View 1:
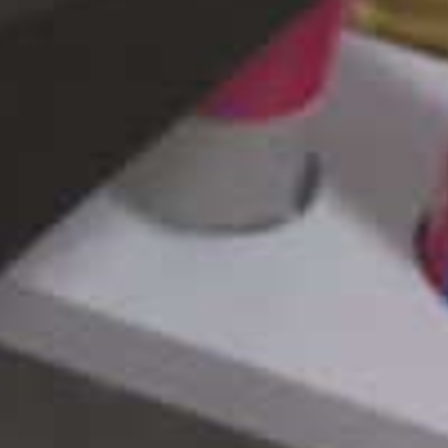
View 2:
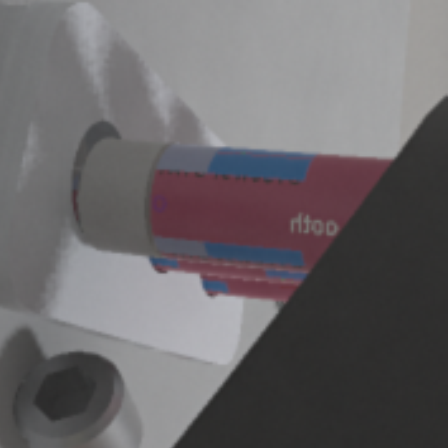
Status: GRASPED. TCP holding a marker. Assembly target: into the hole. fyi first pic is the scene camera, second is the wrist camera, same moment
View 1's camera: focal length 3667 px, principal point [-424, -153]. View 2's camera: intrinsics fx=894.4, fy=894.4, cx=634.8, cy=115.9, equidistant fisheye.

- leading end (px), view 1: [198, 164]
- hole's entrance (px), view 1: [214, 160]
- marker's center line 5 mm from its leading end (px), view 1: [208, 124]
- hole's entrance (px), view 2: [100, 180]
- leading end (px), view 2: [100, 194]
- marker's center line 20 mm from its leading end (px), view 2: [209, 204]
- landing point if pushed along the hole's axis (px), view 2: [95, 193]
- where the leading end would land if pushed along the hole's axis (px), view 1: [196, 172]
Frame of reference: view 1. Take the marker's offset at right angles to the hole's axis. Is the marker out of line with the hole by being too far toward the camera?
Yes
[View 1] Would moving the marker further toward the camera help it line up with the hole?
No
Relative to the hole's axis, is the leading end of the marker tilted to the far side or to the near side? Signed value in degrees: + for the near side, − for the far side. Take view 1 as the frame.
0
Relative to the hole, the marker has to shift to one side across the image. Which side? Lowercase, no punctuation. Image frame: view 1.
right
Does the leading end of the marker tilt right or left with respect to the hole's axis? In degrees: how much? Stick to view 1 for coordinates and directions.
0°
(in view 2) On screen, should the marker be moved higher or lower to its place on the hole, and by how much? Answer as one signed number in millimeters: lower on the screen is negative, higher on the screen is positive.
+2.1 mm
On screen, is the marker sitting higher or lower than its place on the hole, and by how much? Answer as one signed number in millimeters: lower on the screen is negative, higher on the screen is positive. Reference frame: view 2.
-2.1 mm
